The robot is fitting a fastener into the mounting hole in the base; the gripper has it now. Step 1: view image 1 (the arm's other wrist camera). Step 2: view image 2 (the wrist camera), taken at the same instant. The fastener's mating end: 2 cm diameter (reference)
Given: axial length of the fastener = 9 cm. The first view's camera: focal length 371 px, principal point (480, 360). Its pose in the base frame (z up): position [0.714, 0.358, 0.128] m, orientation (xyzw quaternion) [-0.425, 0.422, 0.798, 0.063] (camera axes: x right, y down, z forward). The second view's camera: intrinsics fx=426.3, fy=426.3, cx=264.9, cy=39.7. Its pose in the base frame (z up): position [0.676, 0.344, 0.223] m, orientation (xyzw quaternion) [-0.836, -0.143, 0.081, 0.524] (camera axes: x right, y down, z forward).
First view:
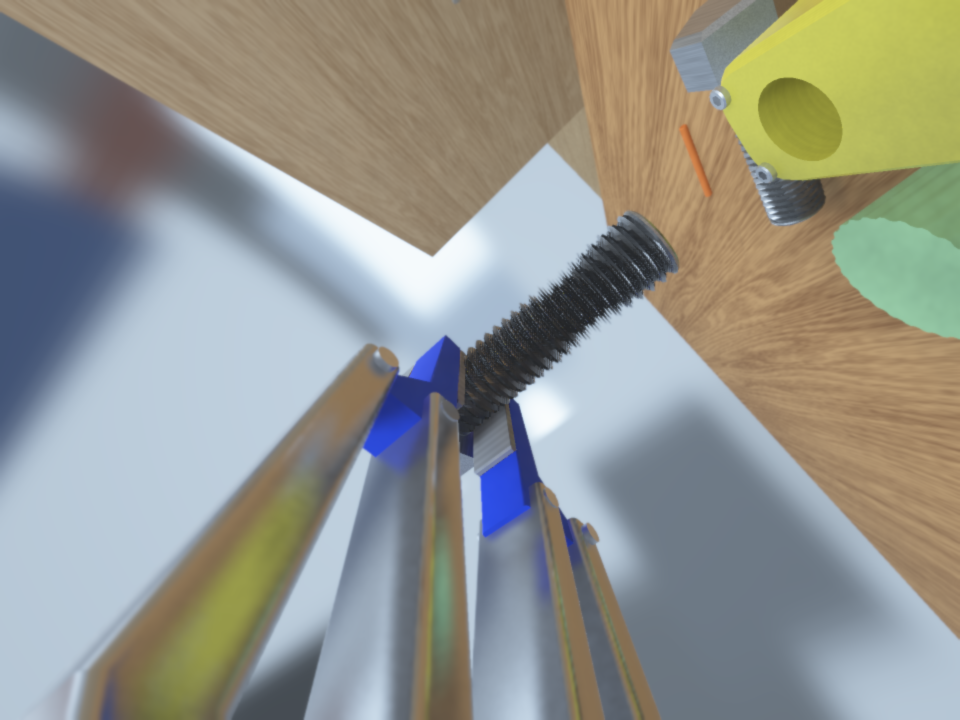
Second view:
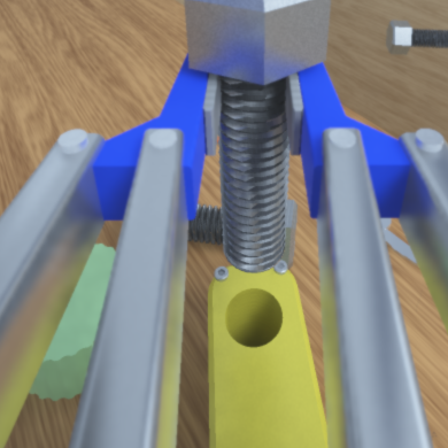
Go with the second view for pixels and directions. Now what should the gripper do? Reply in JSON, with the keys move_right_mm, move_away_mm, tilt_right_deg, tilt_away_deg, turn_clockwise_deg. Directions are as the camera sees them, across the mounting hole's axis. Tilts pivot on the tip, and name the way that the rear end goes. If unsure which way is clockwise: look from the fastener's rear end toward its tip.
{"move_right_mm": 0.0, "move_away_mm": 0.0, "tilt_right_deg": 0, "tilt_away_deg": 0, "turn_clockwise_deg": 0}
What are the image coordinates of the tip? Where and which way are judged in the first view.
(653, 239)
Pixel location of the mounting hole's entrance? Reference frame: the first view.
(796, 121)
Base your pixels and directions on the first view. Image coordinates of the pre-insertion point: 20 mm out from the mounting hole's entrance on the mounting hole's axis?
(712, 190)
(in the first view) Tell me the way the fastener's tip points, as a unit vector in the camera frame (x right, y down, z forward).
[0.73, -0.62, -0.28]
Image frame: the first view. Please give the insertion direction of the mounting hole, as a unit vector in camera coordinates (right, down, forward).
[0.73, -0.62, -0.28]
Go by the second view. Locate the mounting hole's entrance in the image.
(253, 316)
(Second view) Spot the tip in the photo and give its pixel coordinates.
(254, 246)
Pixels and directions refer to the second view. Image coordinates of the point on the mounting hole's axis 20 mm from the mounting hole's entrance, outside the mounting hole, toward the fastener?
(254, 279)
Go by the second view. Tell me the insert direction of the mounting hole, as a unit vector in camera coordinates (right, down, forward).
[-0.01, 0.90, 0.44]
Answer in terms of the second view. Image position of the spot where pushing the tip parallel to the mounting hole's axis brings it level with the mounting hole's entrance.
(254, 316)
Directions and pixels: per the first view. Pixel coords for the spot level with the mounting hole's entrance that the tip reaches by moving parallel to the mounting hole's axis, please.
(796, 121)
